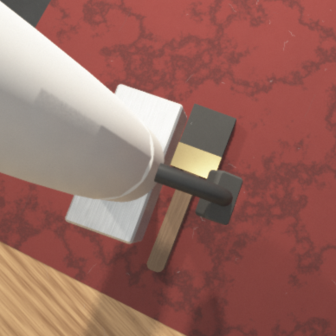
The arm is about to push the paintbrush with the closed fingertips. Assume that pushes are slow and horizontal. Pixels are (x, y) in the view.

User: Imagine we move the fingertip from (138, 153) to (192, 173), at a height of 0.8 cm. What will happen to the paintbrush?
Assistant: It slides along with almost no turn.
